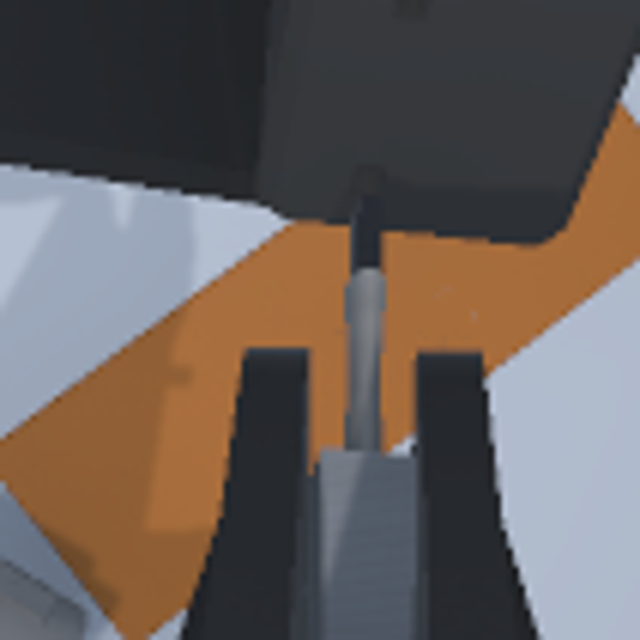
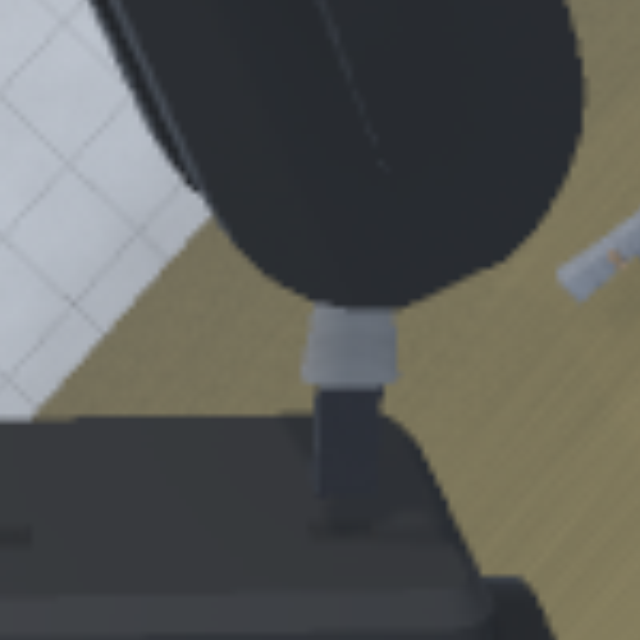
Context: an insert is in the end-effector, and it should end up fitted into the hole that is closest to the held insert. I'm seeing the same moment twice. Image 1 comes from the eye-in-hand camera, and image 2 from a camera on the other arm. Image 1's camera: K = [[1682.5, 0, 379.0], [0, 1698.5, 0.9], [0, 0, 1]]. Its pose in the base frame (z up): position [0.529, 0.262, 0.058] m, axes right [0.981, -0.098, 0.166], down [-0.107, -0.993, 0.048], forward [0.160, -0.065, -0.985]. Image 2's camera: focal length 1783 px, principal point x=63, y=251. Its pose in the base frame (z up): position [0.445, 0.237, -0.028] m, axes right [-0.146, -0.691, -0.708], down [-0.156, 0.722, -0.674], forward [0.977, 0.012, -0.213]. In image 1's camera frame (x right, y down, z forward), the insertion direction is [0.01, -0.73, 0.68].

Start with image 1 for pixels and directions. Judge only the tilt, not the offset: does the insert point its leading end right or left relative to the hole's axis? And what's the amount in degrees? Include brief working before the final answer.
Leading end at x=366, y=209
30 mm back along its center line: x=360, y=572
If it were straight, that would be at x=358, y=572
The difference has a component of 2.4 px right
At about 14.76 px/mm, that's 2.4 / 14.76 = 0.2 mm
Its tail end leans asin(0.2 / 30) = 0° that way
Final answer: 0 deg

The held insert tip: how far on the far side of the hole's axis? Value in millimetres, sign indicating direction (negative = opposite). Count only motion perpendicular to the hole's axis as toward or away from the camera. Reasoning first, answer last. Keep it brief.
Image 1: leading end at x=366, y=209, hole at x=367, y=180
Image 2: leading end at x=343, y=489, hole at x=342, y=530
Let g be the gap along the axis, d the offset away from image 1's camera, and s the offset to the right in image 1
s ≈ 0.0 mm
In image 1 it looks 2.2 mm out along the axis: 0.8 g + 0.6 d = 2.2
In image 2 it looks -0.1 mm across the axis (right is positive): 0.94 d - 0.34 s = -0.1
Solving: g = 2.8 mm, d = -0.1 mm
Final answer: -0.1

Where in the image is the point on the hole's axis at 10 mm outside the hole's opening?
x=364, y=285

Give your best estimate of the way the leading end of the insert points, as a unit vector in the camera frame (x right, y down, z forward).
[0.01, -0.73, 0.68]

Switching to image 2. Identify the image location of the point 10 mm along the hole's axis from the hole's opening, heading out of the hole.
x=351, y=384

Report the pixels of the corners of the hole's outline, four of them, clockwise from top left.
x=305, y=521, x=372, y=520, x=379, y=540, x=311, y=541

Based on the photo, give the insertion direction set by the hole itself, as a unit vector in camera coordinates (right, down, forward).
[0.00, 0.93, 0.36]

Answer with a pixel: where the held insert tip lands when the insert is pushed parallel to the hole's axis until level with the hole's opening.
x=340, y=530

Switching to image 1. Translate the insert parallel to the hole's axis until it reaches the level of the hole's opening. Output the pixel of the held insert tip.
x=367, y=180
